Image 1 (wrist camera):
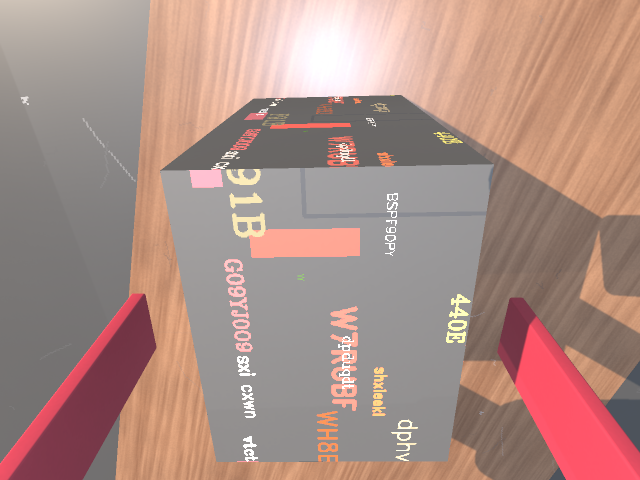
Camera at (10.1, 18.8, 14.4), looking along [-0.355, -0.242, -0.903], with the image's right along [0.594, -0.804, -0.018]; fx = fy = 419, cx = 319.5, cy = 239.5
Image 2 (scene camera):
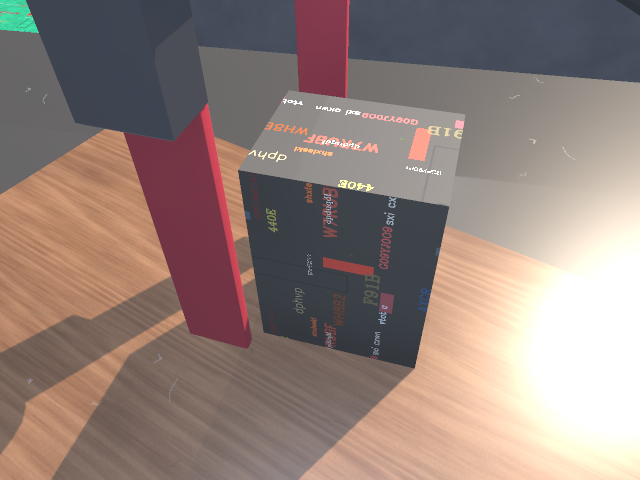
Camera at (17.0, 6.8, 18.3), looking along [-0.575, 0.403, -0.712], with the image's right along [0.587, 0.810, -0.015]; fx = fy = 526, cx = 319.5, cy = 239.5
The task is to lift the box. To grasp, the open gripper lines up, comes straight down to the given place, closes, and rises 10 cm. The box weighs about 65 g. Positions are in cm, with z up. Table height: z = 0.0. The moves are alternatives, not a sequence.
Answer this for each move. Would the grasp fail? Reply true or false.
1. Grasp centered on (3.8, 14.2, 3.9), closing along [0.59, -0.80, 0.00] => false
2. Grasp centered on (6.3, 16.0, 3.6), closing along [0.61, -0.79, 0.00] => false
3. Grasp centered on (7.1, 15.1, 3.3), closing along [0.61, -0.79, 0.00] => false
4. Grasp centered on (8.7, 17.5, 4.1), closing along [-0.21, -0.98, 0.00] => true
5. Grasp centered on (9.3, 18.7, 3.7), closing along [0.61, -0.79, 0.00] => true
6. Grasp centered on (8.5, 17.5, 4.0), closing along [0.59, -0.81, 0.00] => false
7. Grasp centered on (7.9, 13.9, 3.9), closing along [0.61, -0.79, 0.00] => false
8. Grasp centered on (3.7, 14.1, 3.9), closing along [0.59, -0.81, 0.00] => false
